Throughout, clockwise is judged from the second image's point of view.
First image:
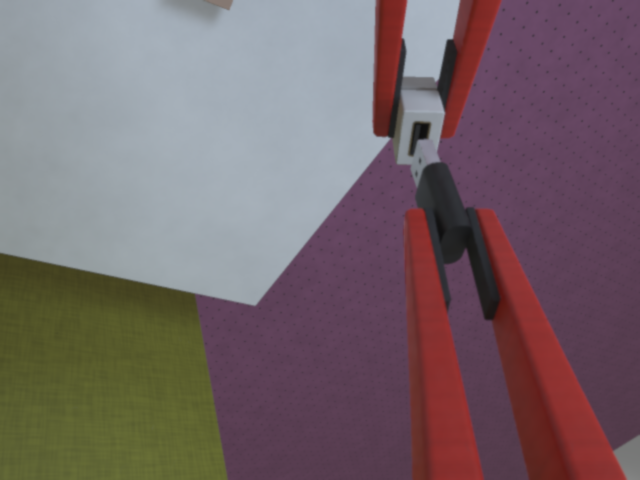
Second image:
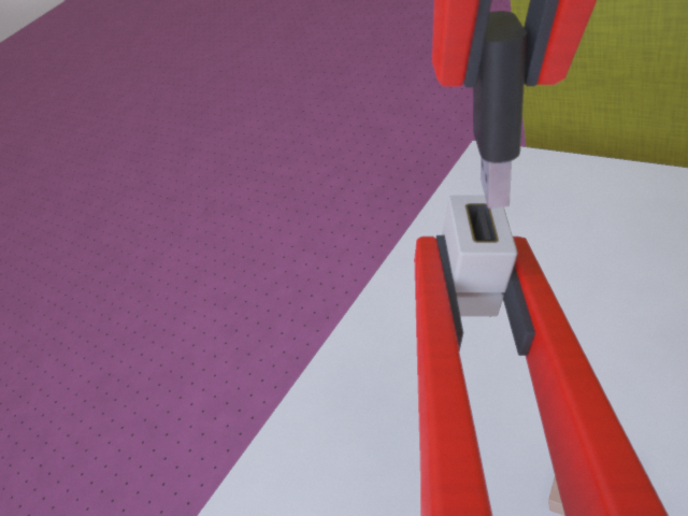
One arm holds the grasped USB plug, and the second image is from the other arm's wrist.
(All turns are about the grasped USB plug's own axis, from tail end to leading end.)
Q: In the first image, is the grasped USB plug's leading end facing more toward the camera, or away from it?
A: away

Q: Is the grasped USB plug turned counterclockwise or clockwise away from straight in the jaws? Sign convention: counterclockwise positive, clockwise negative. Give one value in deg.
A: -4
